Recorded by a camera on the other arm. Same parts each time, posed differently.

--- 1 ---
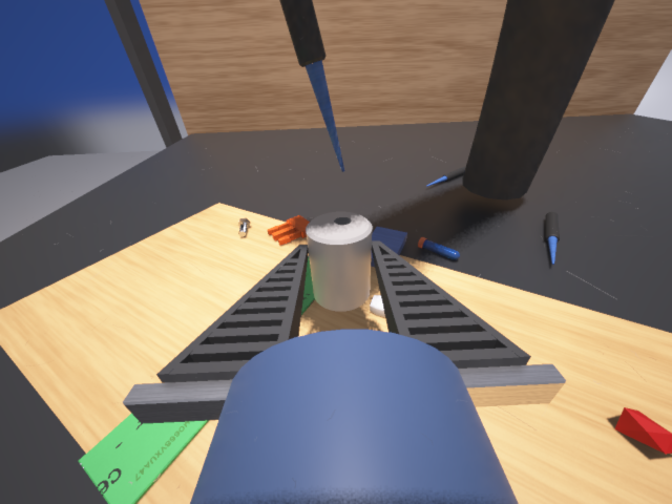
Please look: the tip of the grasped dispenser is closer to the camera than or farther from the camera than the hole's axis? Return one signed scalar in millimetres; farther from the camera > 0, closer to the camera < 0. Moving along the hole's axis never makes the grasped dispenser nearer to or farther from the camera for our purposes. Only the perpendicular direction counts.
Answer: 6.0
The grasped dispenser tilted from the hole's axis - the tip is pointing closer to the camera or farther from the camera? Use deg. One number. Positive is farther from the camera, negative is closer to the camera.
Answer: 1
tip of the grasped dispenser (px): (343, 171)
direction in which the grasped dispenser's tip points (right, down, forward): [0.27, 0.78, 0.56]

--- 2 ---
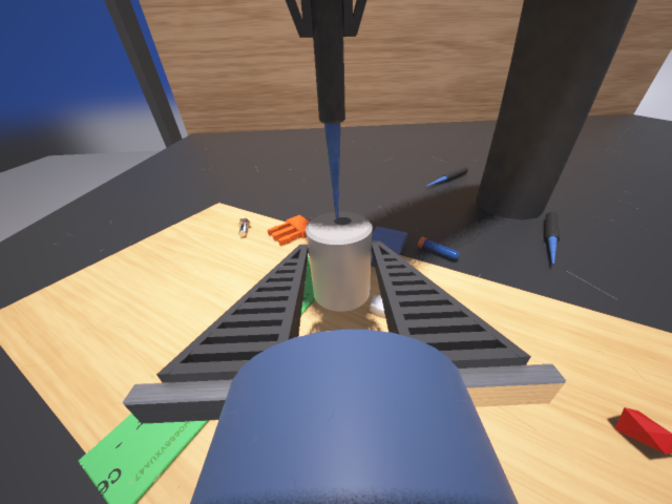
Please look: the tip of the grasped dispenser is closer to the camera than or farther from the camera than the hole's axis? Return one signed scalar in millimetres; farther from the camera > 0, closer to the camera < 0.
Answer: -0.8
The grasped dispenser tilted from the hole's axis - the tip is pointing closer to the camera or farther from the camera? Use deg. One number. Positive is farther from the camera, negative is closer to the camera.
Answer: -1
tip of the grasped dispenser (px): (337, 217)
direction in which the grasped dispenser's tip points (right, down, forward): [0.03, 0.84, 0.55]

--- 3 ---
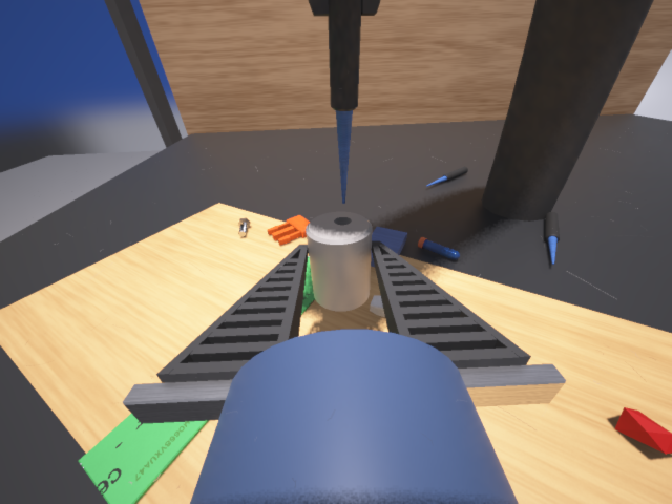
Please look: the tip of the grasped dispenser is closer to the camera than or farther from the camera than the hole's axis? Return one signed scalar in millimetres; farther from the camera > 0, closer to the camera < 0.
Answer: 4.9
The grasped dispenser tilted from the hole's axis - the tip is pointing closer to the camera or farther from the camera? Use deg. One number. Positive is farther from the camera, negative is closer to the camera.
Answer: 9
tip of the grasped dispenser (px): (343, 203)
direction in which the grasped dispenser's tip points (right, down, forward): [0.00, 0.74, 0.68]

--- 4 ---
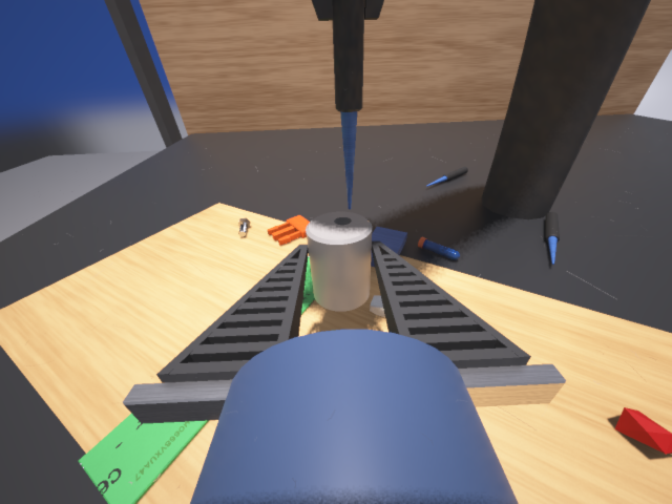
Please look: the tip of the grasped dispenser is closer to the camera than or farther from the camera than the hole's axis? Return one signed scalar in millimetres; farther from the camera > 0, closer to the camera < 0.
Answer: 0.5
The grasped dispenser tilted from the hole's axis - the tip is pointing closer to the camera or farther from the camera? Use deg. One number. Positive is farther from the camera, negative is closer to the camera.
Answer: 2
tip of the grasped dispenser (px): (349, 208)
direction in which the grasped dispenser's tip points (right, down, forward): [0.02, 0.81, 0.59]

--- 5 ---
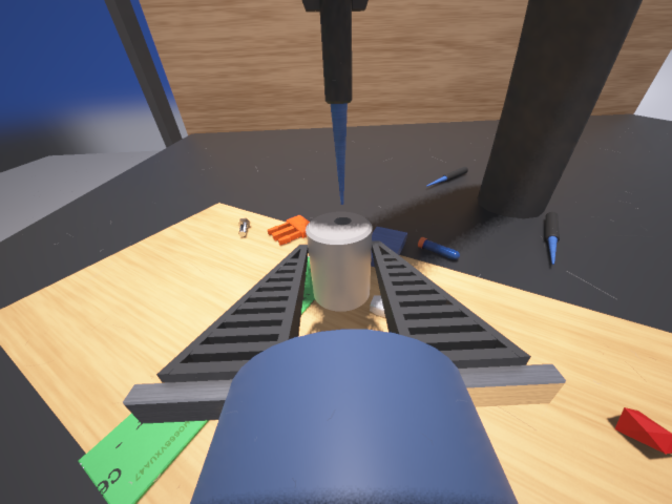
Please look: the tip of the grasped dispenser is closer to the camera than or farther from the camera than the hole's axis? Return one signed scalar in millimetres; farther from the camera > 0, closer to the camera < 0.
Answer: 0.0
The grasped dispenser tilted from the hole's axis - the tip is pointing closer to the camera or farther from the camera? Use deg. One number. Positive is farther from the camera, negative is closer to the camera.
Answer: 0
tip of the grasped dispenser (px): (342, 204)
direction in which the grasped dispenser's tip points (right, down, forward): [0.03, 0.83, 0.56]

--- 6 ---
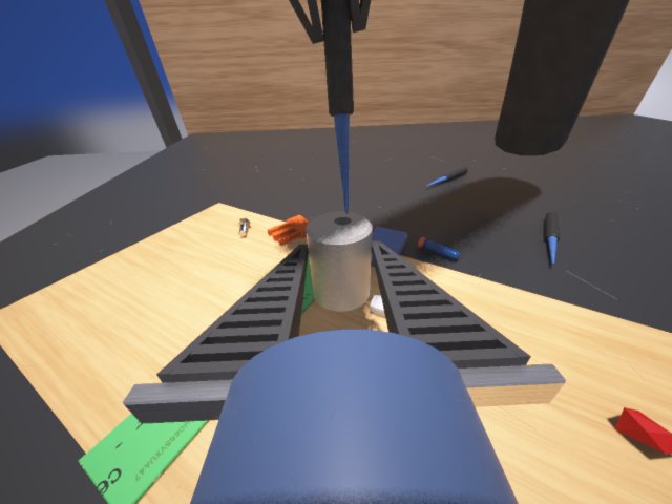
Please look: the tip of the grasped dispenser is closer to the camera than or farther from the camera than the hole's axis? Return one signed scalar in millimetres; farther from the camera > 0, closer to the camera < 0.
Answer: -1.6
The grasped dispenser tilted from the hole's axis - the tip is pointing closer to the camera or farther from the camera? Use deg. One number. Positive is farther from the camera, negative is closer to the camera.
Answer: -12
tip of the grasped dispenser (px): (346, 213)
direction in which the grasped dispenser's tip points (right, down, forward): [0.06, 0.92, 0.38]

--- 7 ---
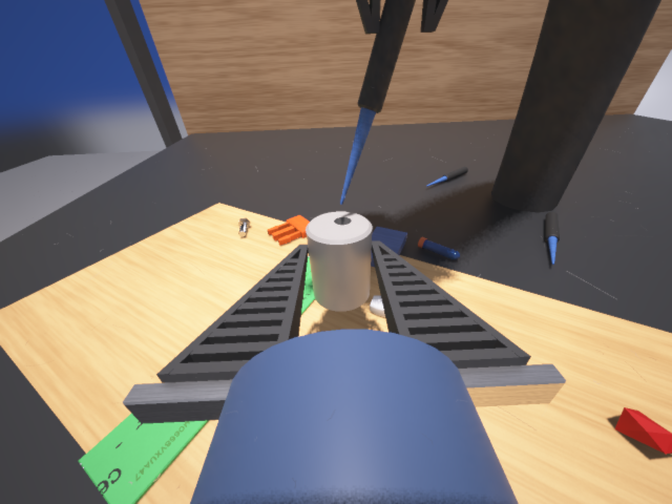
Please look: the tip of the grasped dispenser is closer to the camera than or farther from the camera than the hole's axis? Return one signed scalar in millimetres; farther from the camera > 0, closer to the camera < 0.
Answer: 3.5
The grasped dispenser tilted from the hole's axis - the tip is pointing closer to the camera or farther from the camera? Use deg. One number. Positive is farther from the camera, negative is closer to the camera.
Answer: -7
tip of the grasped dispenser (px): (341, 204)
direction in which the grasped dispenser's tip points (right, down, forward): [-0.28, 0.86, 0.43]

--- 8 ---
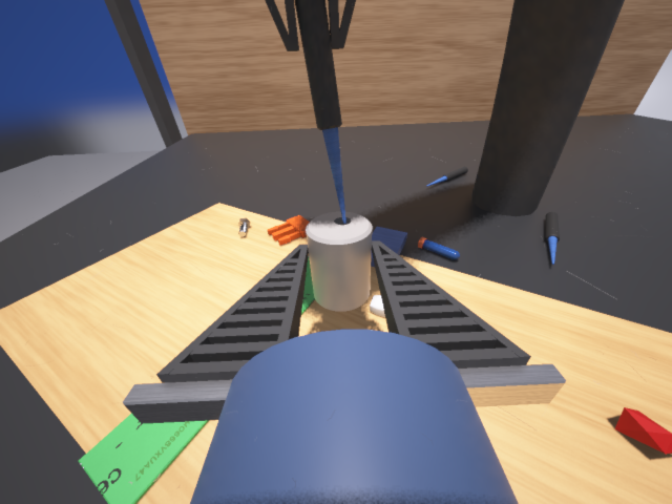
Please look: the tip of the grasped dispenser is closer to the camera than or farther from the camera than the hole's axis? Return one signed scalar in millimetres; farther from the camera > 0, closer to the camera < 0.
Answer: -2.7
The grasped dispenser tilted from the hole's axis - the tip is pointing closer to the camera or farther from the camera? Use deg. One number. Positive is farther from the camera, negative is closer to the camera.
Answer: -7
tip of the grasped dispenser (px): (344, 222)
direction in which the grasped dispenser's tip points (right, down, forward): [0.15, 0.88, 0.45]
